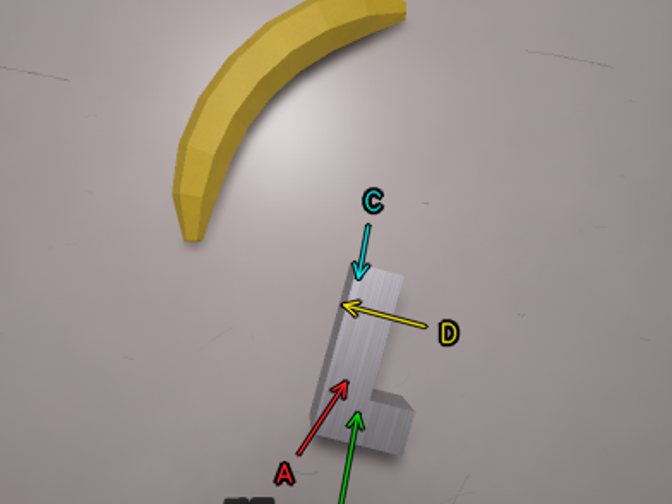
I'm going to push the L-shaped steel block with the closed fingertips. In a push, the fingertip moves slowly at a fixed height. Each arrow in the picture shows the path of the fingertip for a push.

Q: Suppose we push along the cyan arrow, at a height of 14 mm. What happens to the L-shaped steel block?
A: It slides along with almost no turn.
